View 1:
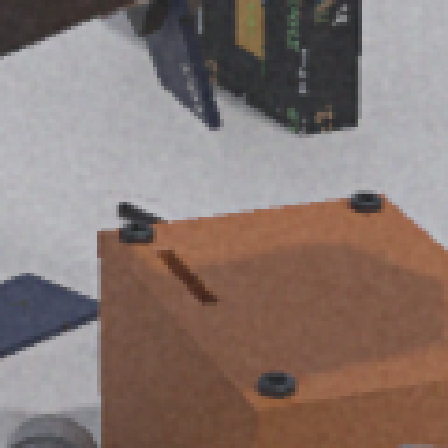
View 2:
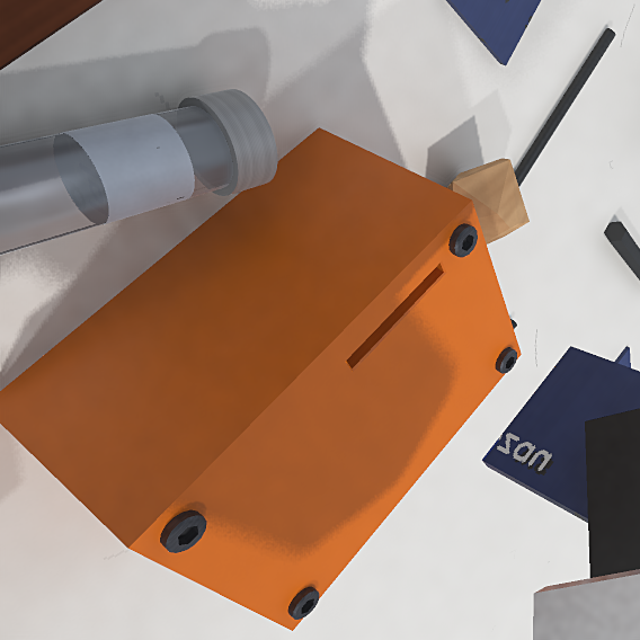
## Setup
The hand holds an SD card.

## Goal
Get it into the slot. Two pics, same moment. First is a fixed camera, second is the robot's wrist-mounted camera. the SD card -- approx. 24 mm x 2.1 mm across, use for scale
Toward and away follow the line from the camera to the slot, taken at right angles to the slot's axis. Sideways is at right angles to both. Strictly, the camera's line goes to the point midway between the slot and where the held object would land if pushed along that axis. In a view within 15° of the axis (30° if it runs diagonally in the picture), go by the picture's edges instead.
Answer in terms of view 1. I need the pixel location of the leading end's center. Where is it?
(190, 105)
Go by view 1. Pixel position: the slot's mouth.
(186, 275)
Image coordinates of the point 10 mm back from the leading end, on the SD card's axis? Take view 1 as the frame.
(174, 51)
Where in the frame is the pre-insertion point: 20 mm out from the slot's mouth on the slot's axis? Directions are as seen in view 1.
(186, 165)
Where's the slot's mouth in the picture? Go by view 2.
(398, 314)
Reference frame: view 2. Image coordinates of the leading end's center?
(529, 403)
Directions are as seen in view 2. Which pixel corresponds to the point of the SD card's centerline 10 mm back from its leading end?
(575, 424)
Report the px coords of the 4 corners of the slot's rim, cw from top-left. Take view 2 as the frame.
(441, 263), (445, 272), (353, 369), (347, 361)
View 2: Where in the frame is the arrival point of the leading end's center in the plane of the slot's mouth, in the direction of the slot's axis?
(392, 321)
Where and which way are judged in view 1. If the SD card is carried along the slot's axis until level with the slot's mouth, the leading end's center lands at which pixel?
(190, 279)
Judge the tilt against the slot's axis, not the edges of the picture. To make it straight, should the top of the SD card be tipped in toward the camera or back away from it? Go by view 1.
It should be tipped 6.3 degrees back away from the camera.
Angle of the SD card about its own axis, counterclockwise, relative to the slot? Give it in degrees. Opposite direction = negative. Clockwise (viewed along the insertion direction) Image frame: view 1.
1.0
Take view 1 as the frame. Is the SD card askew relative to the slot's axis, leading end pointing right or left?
right
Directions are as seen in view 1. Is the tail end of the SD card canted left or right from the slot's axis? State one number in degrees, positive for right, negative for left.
-15.7
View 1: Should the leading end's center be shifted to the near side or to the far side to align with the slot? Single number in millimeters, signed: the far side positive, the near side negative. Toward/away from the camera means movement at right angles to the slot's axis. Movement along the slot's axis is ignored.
1.5
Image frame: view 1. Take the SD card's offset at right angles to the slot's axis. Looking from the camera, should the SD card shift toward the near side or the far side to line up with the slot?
Far side
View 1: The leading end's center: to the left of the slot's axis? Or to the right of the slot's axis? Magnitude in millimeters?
right, 0.7 mm
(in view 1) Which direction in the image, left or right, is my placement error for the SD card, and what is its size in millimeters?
Right, 0.7 mm
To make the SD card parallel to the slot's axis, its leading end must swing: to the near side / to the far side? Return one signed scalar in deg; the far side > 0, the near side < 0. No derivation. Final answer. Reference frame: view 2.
-16.1
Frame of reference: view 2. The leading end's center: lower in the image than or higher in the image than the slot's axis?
lower
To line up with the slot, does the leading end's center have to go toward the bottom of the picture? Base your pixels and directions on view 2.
no
